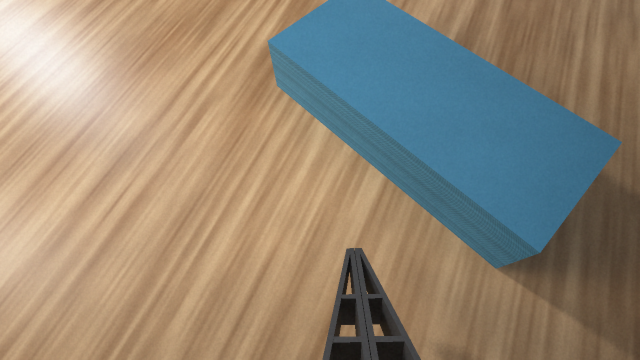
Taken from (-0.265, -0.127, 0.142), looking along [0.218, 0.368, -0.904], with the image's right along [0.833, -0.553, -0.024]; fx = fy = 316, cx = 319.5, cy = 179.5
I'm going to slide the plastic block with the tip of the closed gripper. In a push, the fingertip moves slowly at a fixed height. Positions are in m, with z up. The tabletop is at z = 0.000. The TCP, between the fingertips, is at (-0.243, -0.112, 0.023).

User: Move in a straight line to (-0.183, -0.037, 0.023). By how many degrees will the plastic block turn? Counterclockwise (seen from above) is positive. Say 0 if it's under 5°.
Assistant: -23
